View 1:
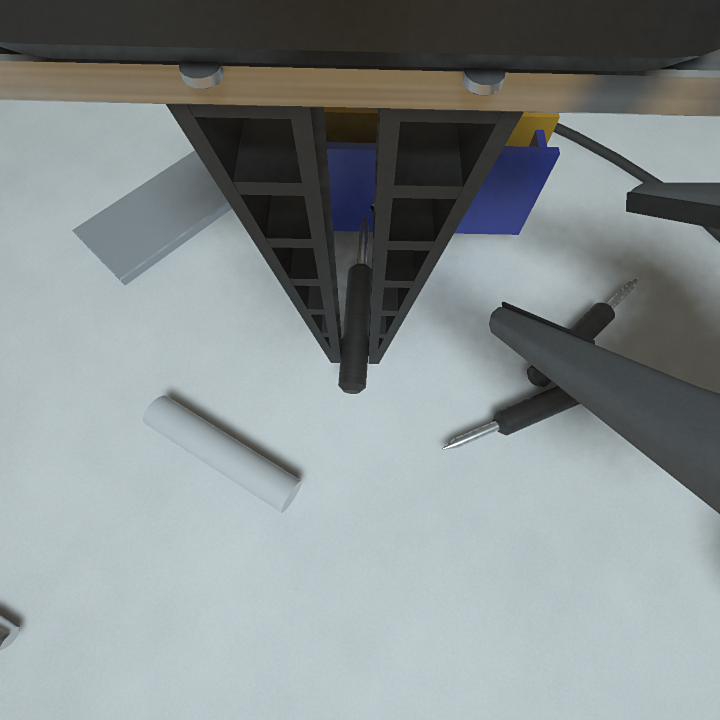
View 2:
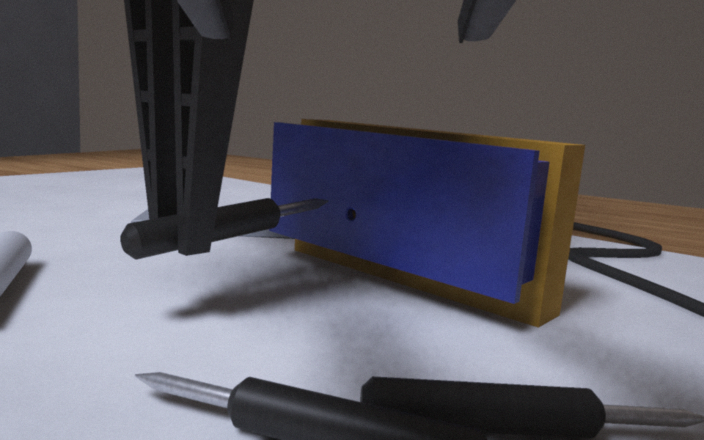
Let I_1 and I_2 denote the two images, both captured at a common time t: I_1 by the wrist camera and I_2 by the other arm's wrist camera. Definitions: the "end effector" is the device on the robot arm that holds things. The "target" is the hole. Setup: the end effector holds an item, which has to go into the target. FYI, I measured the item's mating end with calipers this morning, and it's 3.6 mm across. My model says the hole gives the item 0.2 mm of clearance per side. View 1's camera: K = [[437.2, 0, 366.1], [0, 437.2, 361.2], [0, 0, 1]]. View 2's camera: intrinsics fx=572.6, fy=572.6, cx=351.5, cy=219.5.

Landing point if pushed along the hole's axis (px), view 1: (365,200)
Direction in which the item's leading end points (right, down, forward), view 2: [0.70, -0.17, 0.69]
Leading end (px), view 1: (365,215)
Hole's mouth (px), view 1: (375,208)
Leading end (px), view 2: (328,201)
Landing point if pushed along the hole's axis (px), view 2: (343,199)
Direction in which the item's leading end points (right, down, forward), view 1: [0.07, -0.95, 0.30]
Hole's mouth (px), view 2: (350,214)
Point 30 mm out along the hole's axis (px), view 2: (285,223)
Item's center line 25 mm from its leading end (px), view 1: (360,273)

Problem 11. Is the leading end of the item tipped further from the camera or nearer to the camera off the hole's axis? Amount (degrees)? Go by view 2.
4° nearer
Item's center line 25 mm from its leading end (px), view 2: (268,213)

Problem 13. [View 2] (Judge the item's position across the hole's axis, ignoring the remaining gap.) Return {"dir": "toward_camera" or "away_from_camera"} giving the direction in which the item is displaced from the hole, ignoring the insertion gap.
{"dir": "away_from_camera"}

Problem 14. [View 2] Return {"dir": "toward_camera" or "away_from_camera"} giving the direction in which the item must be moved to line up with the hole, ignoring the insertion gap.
{"dir": "toward_camera"}
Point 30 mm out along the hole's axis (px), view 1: (374,271)

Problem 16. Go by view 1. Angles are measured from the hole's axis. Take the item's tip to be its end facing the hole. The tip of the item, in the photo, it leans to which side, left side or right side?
right

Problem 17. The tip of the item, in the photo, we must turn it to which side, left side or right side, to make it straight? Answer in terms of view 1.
left

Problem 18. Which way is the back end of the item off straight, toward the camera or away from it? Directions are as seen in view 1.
Away from the camera, by 5°.

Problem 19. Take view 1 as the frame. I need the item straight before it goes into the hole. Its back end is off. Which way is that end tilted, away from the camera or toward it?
Away from the camera.
